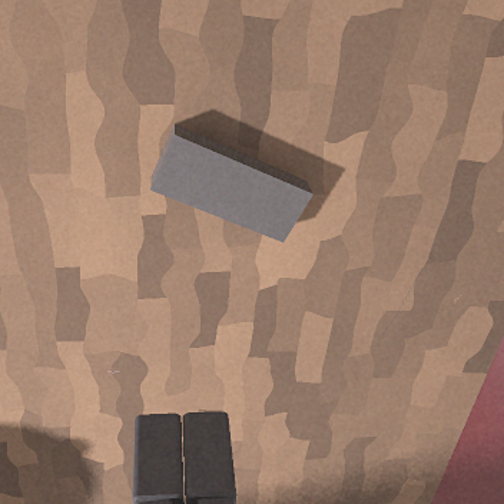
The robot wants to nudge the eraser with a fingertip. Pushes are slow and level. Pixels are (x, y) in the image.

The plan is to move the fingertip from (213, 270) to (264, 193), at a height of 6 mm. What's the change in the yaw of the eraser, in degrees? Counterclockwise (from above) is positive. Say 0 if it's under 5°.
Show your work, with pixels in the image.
In the image, it goes mostly up.
The center of mass is at (231, 185).
The push's line passes right of the center of mass.
Pushing up, right of the center of mass, turns it counterclockwise.
Answer: 36
